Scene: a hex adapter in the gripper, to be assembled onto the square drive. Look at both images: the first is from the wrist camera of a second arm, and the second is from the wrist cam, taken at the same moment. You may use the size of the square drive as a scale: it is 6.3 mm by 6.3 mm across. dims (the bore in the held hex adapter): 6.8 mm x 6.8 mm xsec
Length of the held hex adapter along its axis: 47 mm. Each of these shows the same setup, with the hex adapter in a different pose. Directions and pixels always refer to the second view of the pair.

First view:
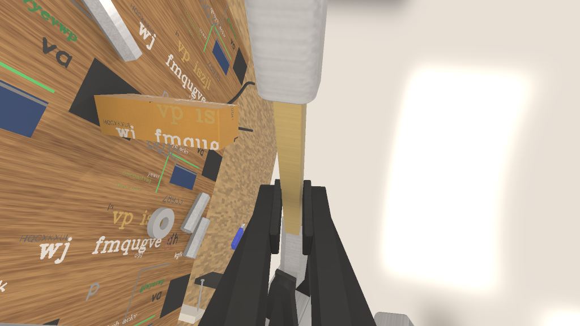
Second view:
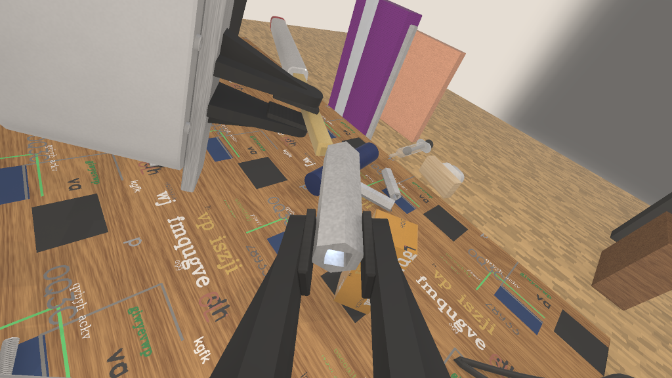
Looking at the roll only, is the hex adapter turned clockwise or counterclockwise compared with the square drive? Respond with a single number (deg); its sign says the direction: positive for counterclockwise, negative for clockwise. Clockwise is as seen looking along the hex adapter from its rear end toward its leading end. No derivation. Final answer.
-1.2

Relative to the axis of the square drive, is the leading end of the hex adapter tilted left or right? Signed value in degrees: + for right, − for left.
14.7

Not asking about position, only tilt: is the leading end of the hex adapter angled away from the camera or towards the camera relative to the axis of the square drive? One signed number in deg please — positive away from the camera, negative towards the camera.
9.6

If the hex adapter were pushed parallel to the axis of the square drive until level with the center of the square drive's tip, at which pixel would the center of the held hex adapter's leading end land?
(339, 151)

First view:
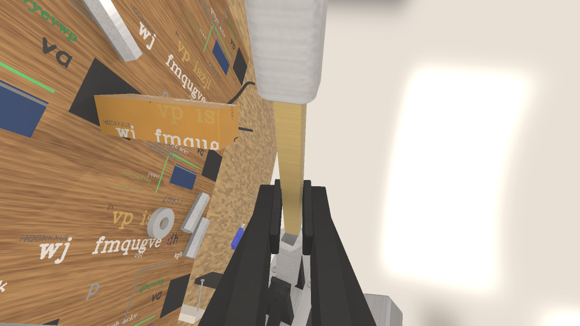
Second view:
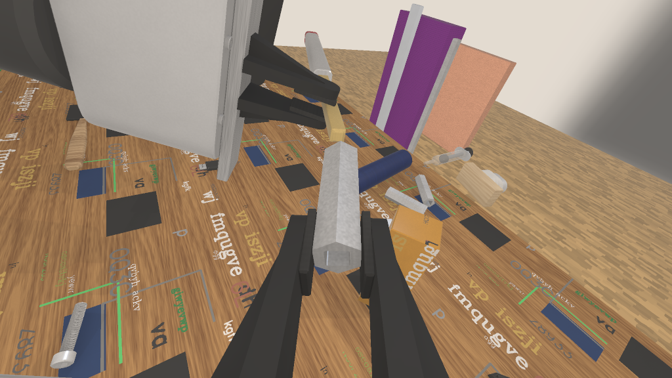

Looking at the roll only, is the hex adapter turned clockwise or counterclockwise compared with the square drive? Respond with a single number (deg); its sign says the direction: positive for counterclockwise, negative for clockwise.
11.0

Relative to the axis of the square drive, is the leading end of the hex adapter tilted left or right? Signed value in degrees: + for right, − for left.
9.6

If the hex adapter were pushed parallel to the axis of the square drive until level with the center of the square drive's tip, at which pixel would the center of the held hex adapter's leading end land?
(337, 140)

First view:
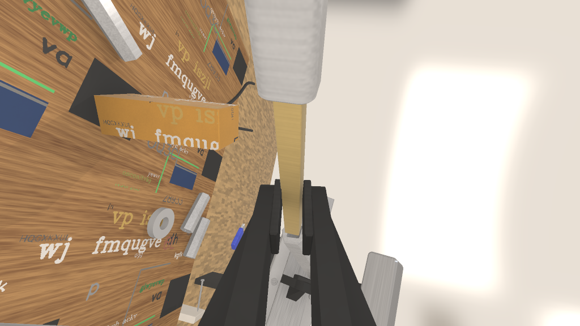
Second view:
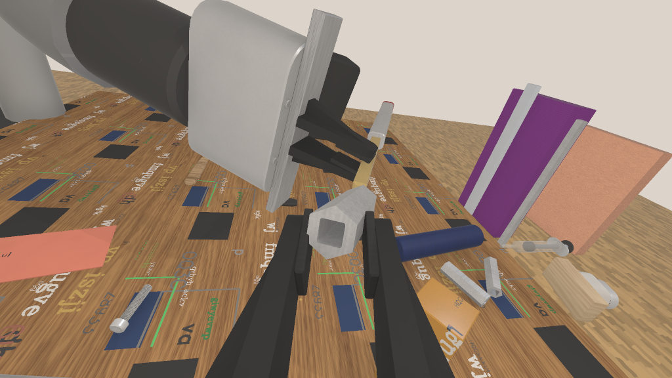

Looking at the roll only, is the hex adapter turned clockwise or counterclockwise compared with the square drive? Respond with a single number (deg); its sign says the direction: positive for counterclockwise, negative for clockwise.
3.7

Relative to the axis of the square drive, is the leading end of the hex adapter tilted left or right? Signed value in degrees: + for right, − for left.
6.3

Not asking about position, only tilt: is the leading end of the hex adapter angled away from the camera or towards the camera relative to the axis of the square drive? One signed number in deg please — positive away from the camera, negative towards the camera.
20.2

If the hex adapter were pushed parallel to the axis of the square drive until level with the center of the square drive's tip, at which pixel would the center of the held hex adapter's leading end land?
(363, 191)

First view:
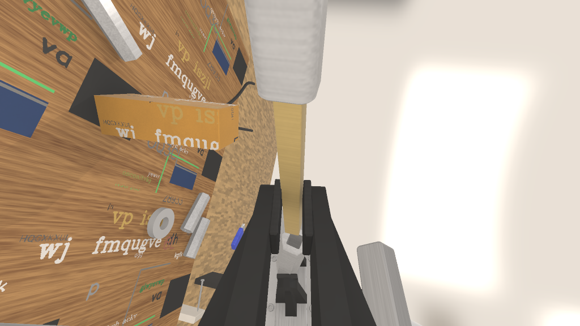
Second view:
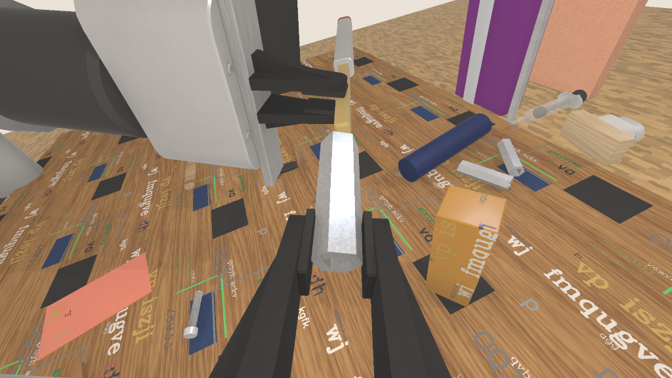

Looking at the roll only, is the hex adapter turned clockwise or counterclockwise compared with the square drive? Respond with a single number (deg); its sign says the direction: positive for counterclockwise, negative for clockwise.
8.5

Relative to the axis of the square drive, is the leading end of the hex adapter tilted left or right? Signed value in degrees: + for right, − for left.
-0.6

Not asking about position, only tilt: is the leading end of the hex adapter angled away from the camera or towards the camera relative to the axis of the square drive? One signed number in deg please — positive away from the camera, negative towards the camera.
-6.9

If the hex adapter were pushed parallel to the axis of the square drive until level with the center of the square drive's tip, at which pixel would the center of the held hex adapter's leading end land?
(340, 129)

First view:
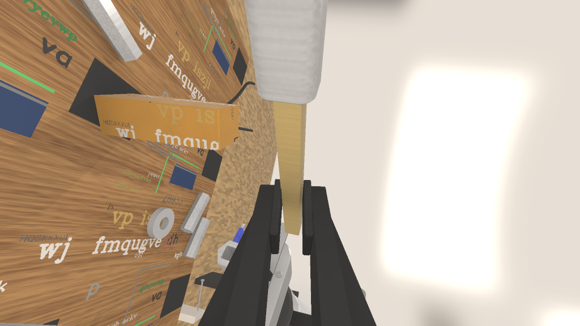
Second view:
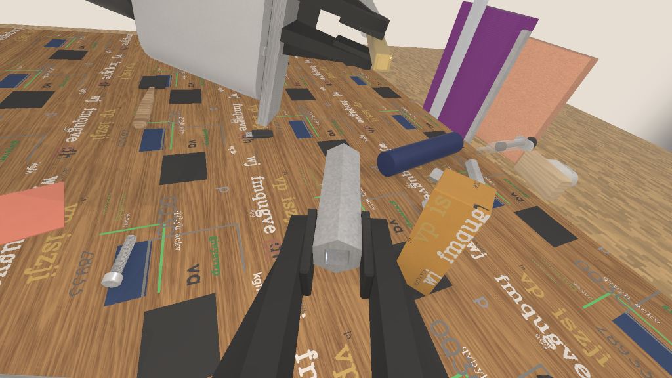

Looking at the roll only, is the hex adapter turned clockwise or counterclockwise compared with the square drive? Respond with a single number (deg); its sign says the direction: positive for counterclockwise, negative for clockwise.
4.1

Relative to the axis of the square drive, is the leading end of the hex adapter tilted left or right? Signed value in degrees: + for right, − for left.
0.6

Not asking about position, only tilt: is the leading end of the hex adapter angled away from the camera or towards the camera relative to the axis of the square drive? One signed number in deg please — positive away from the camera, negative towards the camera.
2.2

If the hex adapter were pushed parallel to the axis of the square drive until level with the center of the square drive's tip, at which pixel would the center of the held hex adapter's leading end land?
(343, 131)

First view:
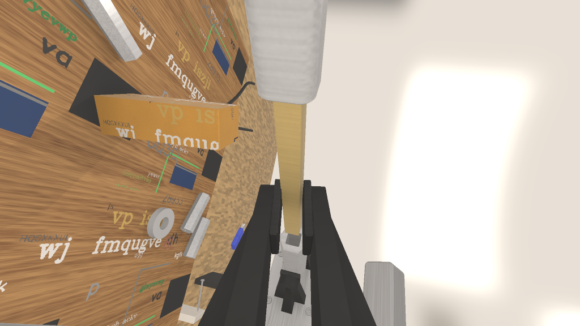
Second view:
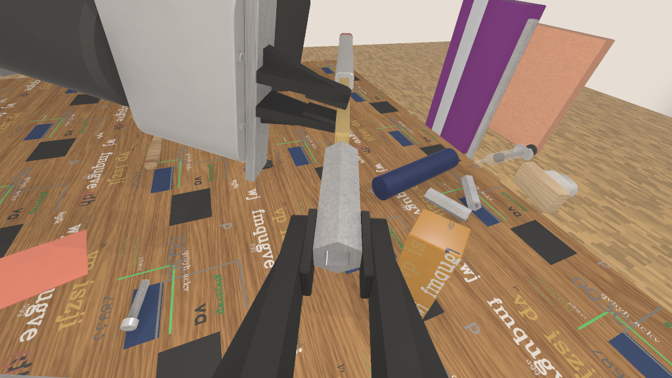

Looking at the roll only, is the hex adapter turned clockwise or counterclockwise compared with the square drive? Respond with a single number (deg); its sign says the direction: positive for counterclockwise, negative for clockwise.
0.0

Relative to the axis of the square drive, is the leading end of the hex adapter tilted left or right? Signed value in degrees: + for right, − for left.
0.0

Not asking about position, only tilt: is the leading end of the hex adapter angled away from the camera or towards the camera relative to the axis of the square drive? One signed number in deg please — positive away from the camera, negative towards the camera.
0.0

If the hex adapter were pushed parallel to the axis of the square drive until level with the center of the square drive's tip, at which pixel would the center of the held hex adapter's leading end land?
(341, 140)
